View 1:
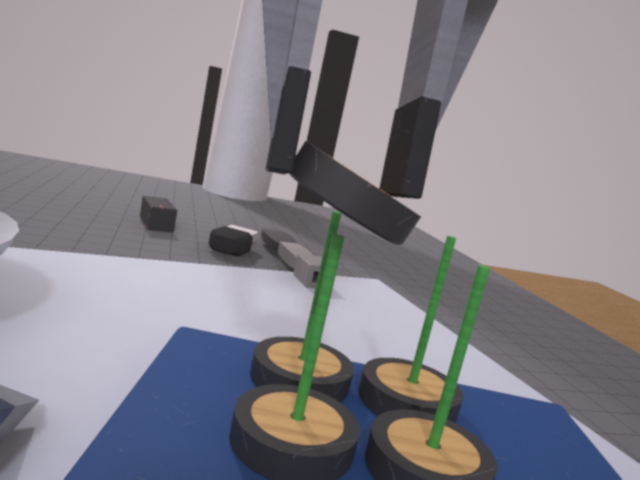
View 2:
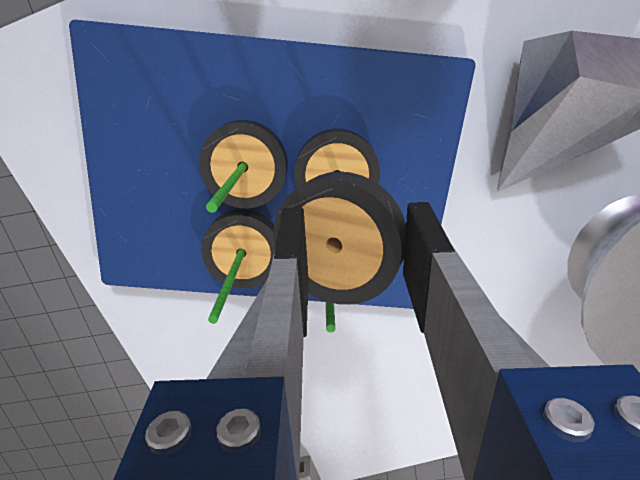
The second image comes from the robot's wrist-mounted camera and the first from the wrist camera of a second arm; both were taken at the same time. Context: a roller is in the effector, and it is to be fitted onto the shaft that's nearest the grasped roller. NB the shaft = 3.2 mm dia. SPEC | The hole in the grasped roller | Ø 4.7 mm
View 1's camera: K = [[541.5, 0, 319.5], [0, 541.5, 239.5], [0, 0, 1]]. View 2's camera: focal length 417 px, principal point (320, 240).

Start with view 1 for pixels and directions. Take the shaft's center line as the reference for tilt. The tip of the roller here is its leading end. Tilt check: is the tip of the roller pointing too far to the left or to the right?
left
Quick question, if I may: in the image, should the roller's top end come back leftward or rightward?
It should come back 20.5° leftward.
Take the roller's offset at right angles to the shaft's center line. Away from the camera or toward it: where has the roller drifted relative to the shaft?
Away from it
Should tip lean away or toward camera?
away
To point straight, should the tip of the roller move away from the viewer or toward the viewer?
away
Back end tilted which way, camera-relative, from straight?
Away from the camera.
